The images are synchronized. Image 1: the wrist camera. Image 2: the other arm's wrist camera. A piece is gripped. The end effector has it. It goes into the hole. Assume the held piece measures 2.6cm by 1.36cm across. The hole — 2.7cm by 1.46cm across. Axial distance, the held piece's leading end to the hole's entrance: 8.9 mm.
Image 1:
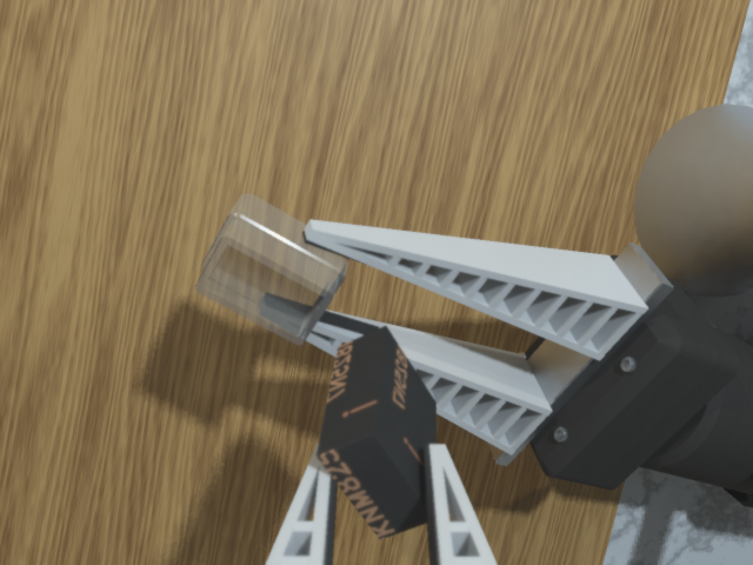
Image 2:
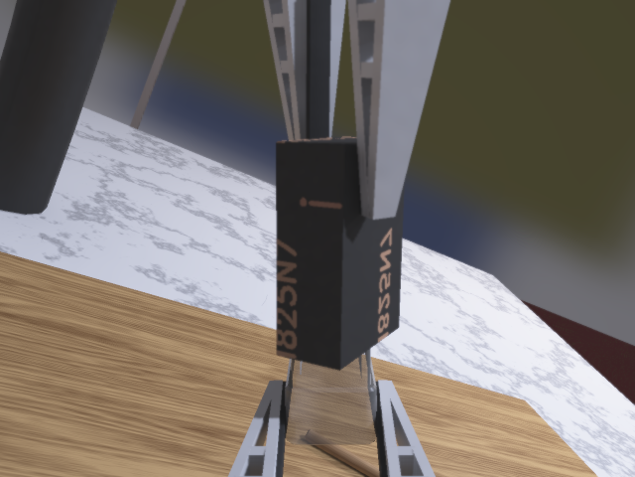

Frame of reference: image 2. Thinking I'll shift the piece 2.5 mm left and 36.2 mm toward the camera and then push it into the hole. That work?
No. That move goes the wrong way. Roll the piece 30 degrees counterclockwise, as seen from its tail end. Shift the piece 2.5 mm left and 36.2 mm away from the camera. Then push it straight in.
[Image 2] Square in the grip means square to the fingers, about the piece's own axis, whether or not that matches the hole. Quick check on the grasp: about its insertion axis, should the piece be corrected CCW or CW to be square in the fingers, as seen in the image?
CW
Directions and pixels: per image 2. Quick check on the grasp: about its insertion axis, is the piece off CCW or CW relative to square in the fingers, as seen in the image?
CCW
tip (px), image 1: (388,374)
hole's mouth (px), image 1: (263,292)
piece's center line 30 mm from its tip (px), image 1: (380,457)
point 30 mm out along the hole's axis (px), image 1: (233,361)
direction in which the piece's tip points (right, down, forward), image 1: [0.06, -0.48, 0.88]
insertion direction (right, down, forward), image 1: [0.08, -0.48, 0.87]
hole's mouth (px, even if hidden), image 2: (330,326)
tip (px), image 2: (341,341)
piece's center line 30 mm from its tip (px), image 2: (344,191)
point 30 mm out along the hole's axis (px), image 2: (330,210)
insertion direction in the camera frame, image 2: [0.00, 0.98, 0.18]
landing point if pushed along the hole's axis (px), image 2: (341,383)
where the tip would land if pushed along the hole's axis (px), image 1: (390,354)
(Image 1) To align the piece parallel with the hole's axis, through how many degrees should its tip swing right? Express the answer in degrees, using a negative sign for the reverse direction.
+1
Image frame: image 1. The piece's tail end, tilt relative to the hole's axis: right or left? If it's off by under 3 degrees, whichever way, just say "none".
none
